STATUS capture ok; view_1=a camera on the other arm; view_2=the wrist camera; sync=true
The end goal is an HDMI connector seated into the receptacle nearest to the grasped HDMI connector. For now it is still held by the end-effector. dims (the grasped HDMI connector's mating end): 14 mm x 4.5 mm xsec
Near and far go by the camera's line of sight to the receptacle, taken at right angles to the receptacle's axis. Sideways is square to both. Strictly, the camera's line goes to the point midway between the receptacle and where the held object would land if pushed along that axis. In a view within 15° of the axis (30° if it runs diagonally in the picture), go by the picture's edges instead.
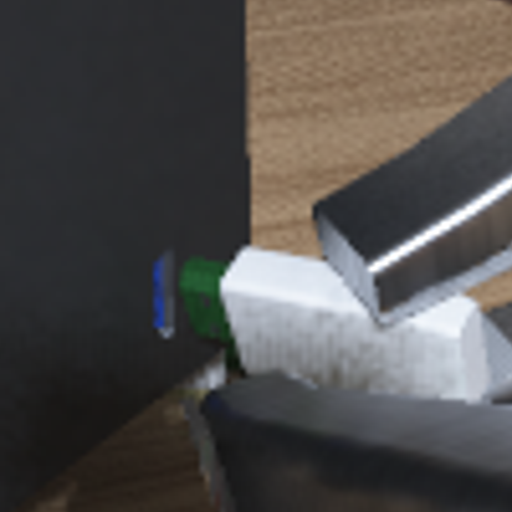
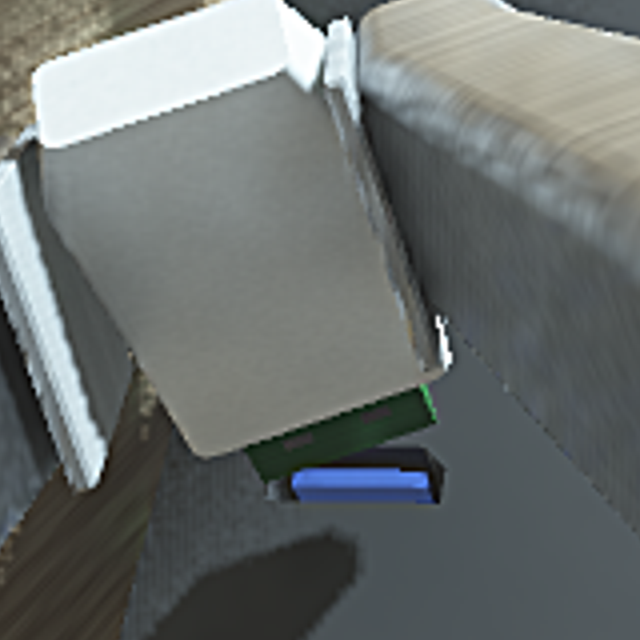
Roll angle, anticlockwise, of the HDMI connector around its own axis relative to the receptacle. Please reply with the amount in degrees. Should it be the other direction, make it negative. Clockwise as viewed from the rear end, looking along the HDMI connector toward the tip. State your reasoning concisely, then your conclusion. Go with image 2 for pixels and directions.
Across its tip, its midline runs from (260, 460) to (431, 401)
Matched to the receptacle, that would run from (260, 430) to (432, 431)
So it's rolled about 22° anticlockwise
=> 22
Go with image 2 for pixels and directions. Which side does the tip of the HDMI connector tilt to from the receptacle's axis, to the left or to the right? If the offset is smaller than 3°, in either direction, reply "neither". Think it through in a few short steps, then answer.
Tip at (346, 431)
30 mm back along its center line: (232, 209)
If it were straight, that would be at (232, 209)
The difference has a component of 0.0 px to the left
At about 15.07 px/mm, that's 0.0 / 15.07 = 0.0 mm
Its rear end leans asin(0.0 / 30) = 0° that way
=> neither
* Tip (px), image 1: (193, 300)
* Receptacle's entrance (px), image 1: (164, 295)
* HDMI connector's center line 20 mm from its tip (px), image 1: (309, 324)
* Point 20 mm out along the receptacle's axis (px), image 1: (277, 318)
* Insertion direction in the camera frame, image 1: [-0.86, -0.18, 0.49]
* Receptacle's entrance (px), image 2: (357, 473)
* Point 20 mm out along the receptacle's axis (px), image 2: (287, 339)
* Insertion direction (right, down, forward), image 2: [0.20, 0.70, 0.69]
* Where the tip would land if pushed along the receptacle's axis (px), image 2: (364, 466)
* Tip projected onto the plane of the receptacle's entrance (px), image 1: (161, 294)
